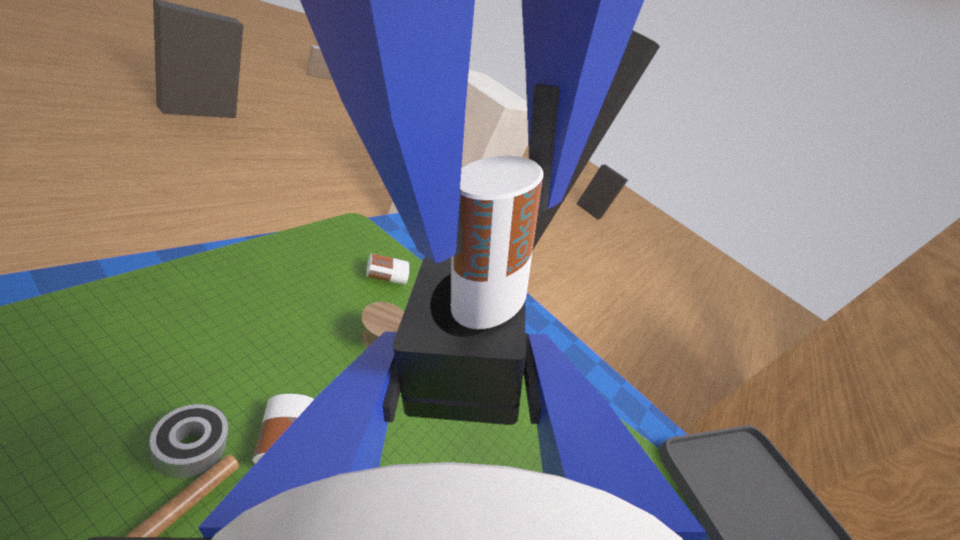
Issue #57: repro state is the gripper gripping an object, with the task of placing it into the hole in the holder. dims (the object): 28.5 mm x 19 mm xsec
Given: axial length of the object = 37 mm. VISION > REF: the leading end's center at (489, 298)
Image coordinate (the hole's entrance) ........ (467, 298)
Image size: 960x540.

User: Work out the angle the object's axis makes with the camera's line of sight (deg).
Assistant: 51°
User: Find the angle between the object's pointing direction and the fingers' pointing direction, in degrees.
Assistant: 3°
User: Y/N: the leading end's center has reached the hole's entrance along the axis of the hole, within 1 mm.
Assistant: yes
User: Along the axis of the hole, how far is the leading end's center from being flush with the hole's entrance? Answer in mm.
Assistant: 0.6 mm
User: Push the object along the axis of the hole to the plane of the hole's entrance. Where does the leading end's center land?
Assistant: (489, 299)
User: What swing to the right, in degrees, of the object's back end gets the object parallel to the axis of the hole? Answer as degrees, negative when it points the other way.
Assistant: -2
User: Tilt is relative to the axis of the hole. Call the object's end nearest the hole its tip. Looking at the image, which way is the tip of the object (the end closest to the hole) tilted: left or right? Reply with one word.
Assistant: left
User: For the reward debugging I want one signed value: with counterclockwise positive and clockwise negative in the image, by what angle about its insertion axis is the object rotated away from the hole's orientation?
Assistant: -23°
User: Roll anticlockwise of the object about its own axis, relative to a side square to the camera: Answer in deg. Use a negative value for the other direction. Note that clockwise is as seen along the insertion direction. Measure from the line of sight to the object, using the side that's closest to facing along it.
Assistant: -24
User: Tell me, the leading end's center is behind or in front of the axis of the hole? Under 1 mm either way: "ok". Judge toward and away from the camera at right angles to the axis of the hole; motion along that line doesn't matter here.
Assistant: ok
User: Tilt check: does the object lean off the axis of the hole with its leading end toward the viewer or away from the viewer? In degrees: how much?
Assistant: toward, 1°
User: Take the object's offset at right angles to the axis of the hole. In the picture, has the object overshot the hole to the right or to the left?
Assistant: It has overshot to the right.
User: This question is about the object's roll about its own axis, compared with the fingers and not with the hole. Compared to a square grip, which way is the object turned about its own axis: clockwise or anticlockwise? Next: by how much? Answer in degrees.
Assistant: anticlockwise, 19°
